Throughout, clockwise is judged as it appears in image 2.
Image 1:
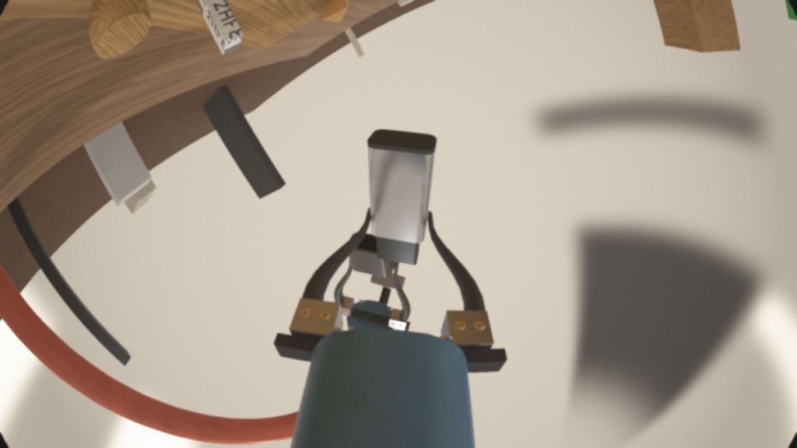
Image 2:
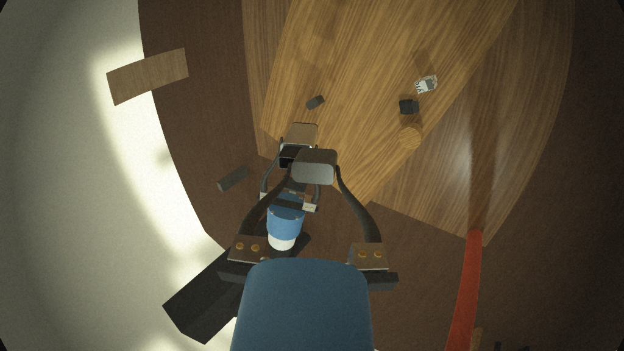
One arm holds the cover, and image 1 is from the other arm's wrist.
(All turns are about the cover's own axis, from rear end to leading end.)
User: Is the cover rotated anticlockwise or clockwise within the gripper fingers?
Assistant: anticlockwise
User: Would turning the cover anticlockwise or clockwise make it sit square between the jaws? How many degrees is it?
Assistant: clockwise, 5°
